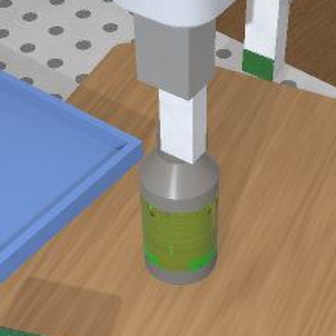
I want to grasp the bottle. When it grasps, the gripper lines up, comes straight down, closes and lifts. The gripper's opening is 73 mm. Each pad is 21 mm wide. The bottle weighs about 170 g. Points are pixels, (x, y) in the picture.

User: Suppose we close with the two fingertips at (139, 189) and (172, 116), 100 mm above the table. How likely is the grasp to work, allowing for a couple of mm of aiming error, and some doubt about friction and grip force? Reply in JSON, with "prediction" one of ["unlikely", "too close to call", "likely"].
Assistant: {"prediction": "too close to call"}
